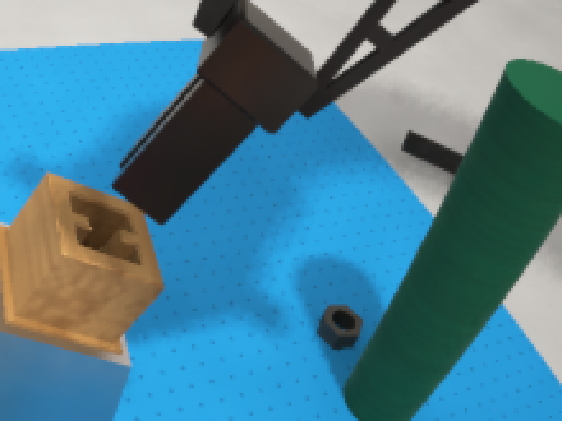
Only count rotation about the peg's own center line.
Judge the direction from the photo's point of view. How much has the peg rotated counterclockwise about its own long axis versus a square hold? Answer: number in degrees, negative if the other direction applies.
11.6

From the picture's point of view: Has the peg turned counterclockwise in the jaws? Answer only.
yes

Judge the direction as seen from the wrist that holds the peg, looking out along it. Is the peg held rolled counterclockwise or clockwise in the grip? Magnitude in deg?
counterclockwise, 11.6 degrees

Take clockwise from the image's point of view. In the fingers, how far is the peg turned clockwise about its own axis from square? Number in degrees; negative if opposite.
-11.6
